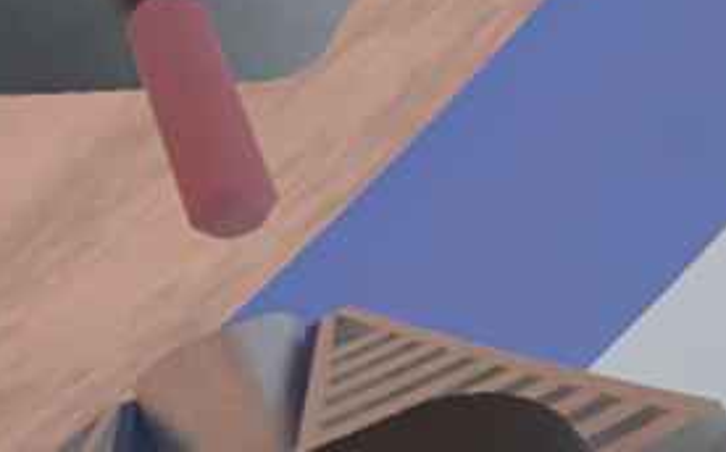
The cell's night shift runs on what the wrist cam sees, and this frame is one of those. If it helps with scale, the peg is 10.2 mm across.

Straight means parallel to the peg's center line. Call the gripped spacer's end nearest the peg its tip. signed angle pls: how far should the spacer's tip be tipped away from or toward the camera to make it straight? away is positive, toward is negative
+3.4°
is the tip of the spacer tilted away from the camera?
no
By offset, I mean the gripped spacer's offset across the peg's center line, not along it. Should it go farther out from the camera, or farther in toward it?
Farther in toward the camera, 4.0 mm.
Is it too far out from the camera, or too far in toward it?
Too far out from the camera, 4.0 mm.
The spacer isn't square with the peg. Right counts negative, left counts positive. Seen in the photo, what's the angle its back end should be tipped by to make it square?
6.7°
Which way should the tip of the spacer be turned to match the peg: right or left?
Right
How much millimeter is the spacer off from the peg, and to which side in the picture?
6.8 mm to the left
